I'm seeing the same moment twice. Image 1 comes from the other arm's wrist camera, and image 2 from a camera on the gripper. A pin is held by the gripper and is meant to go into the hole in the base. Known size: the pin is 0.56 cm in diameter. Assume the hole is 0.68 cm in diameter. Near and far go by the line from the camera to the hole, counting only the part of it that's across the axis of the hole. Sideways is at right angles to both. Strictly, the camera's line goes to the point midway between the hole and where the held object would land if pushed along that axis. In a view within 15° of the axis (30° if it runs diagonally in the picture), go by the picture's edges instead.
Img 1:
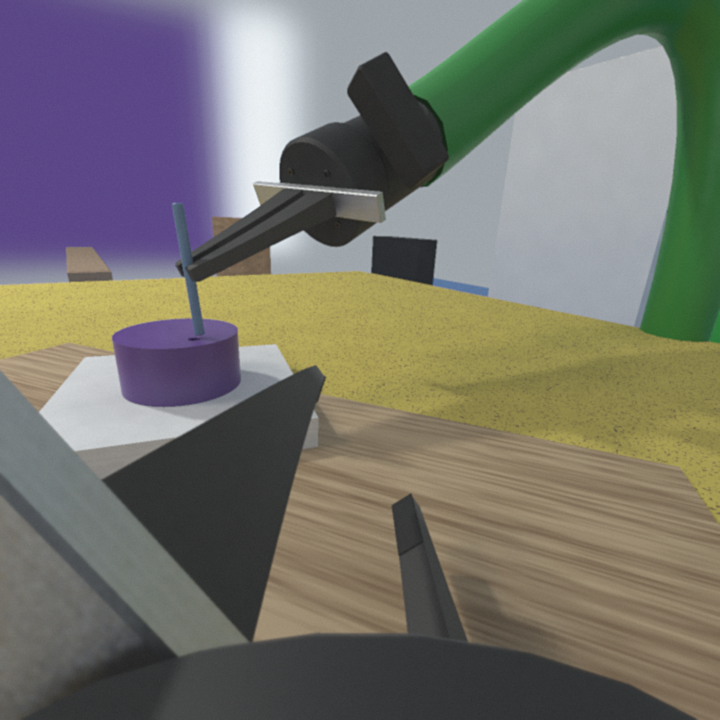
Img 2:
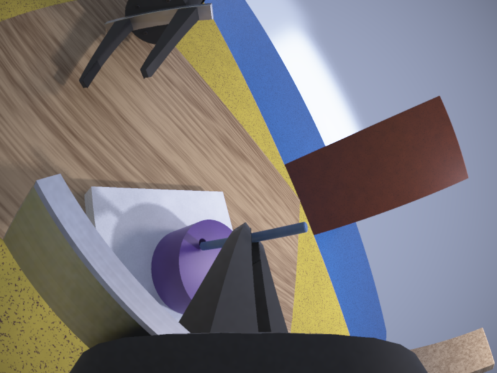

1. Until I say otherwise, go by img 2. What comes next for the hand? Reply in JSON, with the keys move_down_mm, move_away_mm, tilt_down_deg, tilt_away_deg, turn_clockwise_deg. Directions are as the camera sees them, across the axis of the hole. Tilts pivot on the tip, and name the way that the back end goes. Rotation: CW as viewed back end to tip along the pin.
{"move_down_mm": -1.8, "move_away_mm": 3.2, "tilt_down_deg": -5, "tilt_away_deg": -4, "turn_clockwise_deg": 0}
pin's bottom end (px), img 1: x=199, y=334
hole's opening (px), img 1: x=194, y=338
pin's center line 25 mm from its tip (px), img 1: x=192, y=291
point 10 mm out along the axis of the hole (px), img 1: x=192, y=321
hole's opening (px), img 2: x=203, y=243
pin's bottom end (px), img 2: x=202, y=246
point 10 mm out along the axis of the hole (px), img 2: x=213, y=240
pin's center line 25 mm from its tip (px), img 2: x=232, y=241
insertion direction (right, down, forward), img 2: [-0.79, 0.35, 0.51]
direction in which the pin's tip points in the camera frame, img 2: [-0.84, 0.27, 0.47]
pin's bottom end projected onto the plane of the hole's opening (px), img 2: x=200, y=246
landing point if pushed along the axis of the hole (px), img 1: x=200, y=337

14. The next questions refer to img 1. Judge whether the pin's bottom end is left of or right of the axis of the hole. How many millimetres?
3.1 mm right

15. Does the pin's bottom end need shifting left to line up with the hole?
yes

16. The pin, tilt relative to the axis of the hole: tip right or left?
right

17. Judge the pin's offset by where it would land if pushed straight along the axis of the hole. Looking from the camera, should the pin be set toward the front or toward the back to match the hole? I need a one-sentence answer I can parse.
It should be set toward the front.
